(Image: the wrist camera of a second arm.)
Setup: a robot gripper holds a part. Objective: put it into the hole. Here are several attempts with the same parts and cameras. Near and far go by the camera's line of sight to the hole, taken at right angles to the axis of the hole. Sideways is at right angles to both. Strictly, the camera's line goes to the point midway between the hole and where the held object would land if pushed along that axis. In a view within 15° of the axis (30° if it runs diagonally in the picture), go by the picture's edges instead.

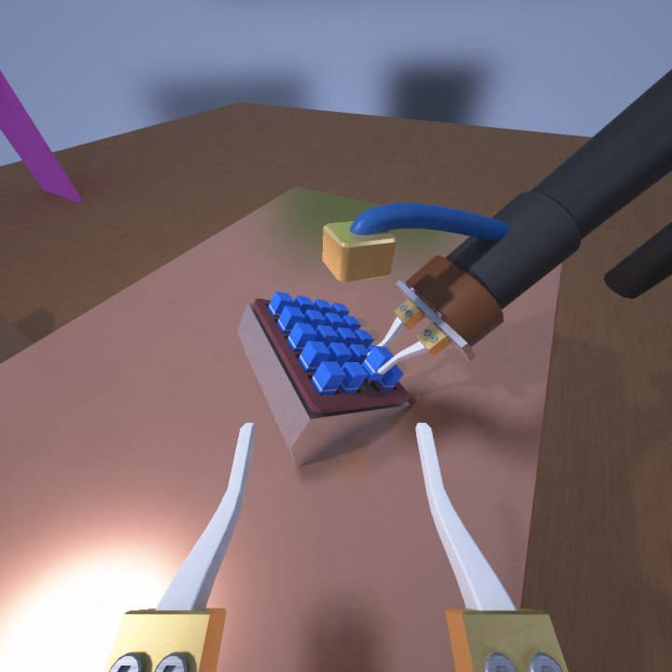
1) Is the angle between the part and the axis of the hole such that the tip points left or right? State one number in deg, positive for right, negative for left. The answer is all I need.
0
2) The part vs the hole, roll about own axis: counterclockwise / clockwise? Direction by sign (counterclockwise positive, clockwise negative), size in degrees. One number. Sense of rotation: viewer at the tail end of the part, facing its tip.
0
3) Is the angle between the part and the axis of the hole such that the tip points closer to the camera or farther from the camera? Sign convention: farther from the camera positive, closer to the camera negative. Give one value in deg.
0
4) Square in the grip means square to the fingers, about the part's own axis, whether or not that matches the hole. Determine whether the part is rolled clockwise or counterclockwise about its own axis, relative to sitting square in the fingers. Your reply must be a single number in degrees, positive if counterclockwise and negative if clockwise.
+8
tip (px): (369, 374)

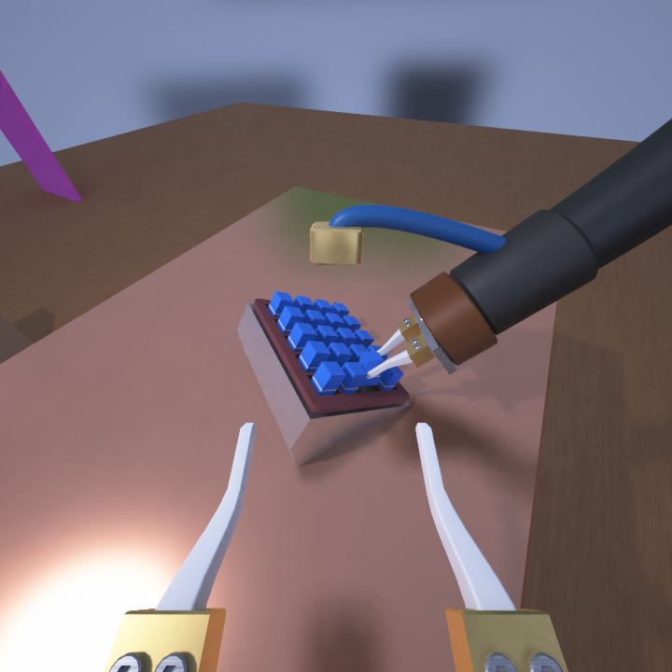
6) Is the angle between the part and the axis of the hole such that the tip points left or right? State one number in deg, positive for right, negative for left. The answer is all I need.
+19
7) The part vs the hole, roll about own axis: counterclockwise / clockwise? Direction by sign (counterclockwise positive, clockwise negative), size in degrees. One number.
-18
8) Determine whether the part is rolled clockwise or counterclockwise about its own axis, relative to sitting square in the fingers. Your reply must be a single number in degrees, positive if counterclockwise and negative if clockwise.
+17
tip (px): (366, 380)

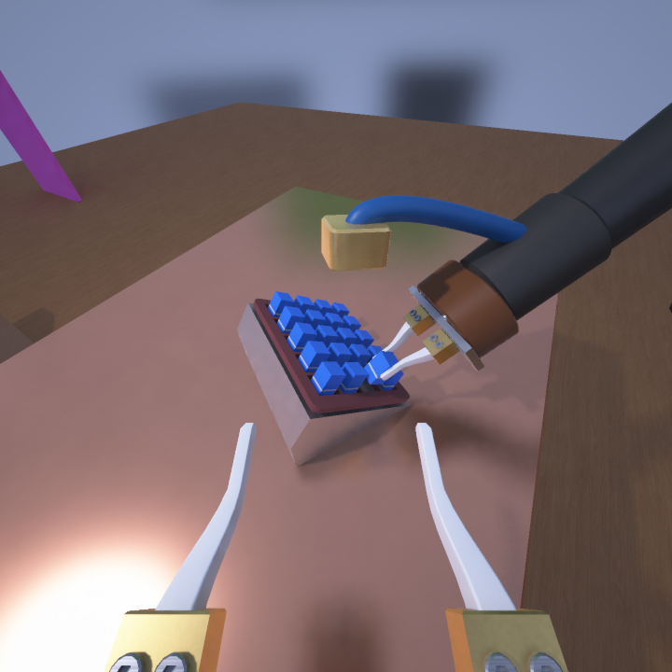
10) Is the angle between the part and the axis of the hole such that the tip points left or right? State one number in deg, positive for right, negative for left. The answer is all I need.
-9
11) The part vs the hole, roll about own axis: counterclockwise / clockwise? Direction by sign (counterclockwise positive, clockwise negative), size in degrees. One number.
-1
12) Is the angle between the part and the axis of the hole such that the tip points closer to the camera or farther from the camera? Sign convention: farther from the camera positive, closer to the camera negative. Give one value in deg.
+5
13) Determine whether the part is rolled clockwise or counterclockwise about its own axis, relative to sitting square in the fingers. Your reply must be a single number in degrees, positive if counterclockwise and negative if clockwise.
+18
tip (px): (372, 376)

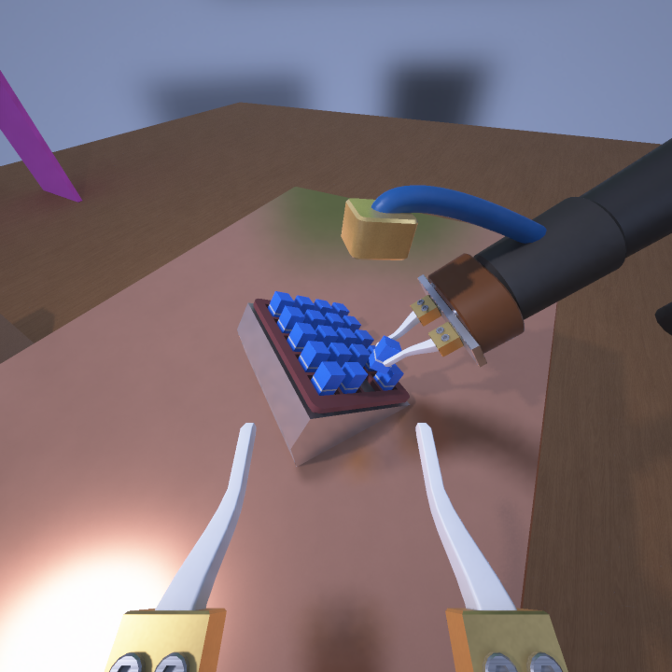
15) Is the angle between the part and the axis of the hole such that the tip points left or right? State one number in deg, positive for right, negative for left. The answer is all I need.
0
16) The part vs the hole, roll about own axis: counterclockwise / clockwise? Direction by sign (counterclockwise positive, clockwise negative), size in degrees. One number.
-33
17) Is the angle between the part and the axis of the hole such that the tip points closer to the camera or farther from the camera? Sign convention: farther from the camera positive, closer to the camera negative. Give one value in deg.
+2
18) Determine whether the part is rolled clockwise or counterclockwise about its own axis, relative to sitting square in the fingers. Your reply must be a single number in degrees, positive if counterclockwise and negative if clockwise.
-17
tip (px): (376, 366)

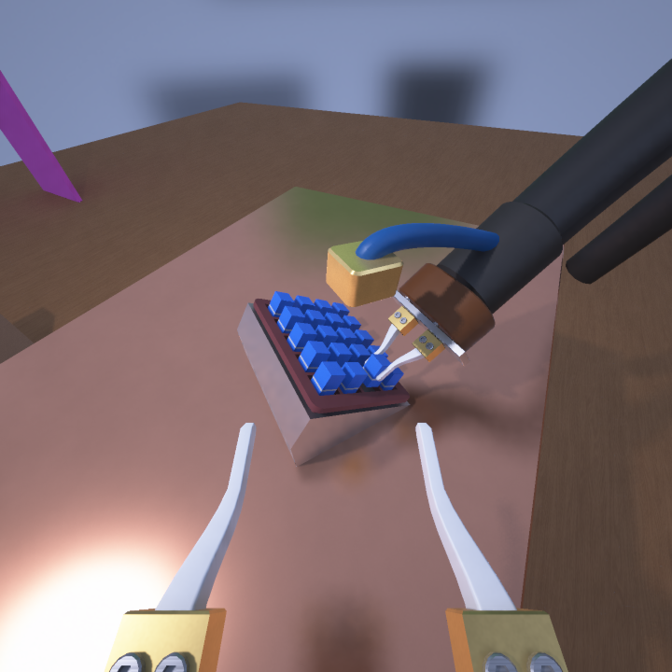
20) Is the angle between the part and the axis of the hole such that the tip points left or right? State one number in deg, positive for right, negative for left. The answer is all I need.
0
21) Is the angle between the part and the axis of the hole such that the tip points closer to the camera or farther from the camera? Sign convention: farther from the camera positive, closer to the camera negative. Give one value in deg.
0
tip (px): (367, 380)

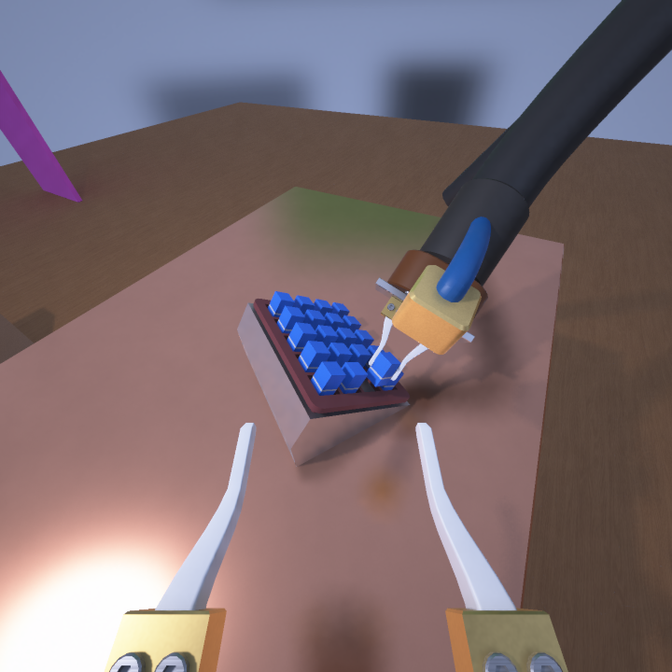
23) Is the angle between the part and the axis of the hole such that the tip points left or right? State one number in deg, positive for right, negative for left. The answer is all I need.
+1
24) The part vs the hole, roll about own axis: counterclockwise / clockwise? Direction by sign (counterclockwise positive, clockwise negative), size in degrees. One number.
+6
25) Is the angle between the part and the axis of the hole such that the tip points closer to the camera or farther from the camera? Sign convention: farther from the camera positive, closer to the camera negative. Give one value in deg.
-1
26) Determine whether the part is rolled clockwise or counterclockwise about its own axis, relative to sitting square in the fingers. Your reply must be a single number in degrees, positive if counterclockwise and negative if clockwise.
-29
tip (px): (375, 380)

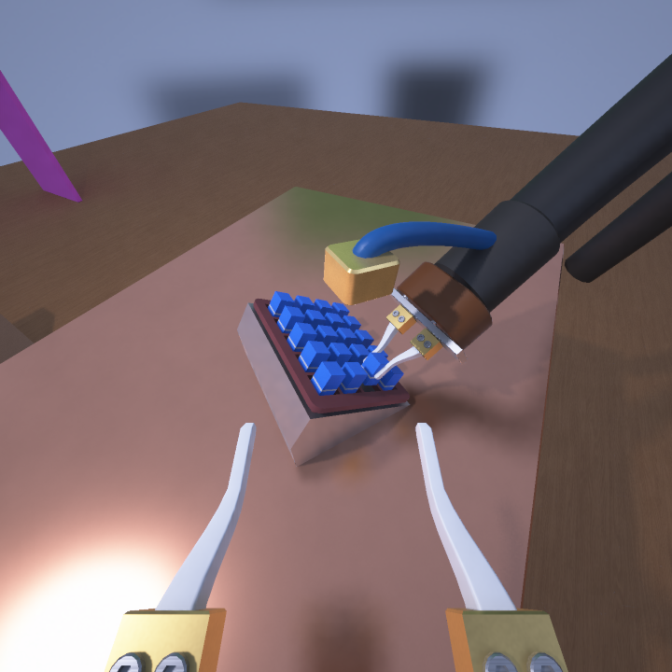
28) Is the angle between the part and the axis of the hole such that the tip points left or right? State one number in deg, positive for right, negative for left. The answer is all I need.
0
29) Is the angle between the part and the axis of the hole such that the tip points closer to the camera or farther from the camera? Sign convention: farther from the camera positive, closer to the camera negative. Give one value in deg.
0
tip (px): (366, 379)

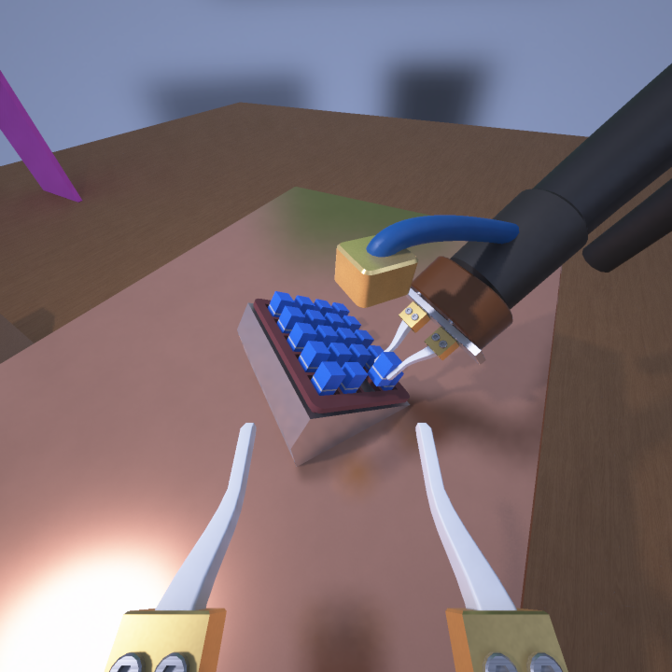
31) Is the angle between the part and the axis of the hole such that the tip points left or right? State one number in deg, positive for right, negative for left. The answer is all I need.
0
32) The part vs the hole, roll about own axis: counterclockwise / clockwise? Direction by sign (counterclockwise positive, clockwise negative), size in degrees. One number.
0
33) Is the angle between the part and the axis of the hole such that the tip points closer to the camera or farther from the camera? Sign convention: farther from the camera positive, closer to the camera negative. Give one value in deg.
+2
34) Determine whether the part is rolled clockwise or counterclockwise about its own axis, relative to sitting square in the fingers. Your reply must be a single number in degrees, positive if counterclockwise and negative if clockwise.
0
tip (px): (377, 379)
